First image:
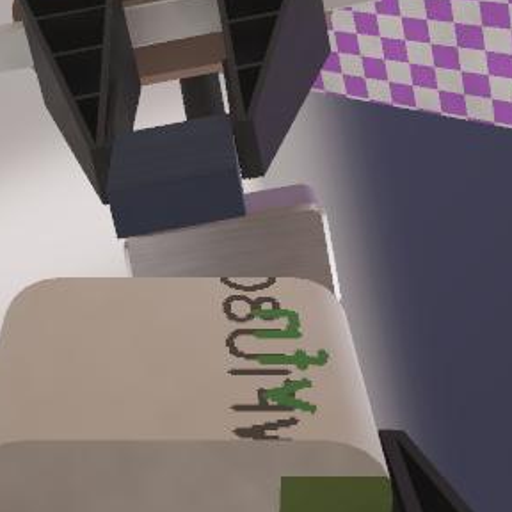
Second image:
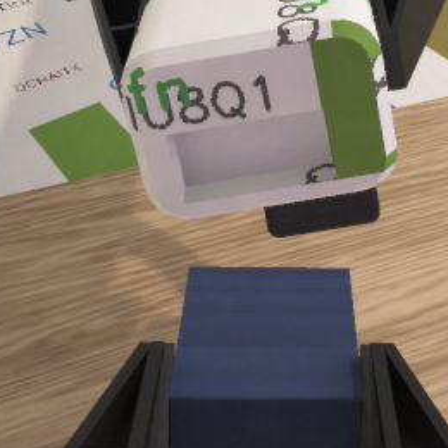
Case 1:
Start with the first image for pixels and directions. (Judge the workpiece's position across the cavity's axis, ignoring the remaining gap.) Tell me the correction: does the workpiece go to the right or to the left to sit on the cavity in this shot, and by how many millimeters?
To the left, 2.6 millimeters

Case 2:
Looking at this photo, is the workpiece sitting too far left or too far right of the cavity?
It's sitting too far right.

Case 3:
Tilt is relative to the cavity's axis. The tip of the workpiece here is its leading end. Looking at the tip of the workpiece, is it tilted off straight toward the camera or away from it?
Toward

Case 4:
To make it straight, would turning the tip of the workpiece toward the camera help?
No

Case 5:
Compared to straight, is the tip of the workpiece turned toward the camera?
Yes

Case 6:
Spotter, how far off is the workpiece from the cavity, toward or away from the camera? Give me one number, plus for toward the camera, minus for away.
+2.4 mm

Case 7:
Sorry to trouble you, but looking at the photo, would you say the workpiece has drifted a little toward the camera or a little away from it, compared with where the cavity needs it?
toward

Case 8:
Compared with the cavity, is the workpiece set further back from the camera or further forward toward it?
Further forward
